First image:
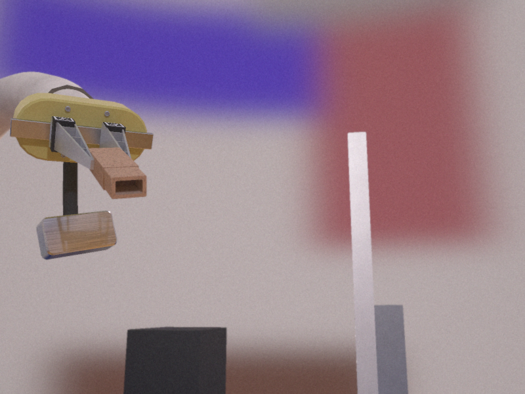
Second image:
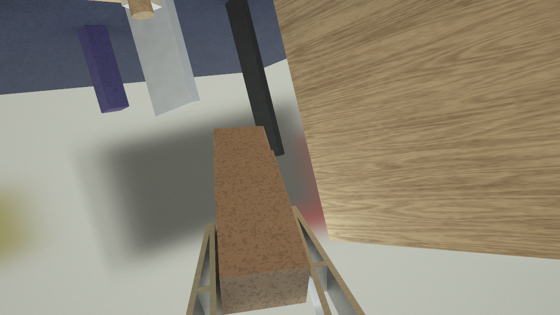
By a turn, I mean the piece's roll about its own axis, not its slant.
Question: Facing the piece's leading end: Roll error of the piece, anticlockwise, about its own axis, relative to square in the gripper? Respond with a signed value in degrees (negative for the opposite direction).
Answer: 7

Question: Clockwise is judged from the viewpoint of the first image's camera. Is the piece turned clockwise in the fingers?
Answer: No

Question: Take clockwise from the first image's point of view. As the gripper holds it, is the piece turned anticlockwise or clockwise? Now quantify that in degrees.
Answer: 7 degrees anticlockwise
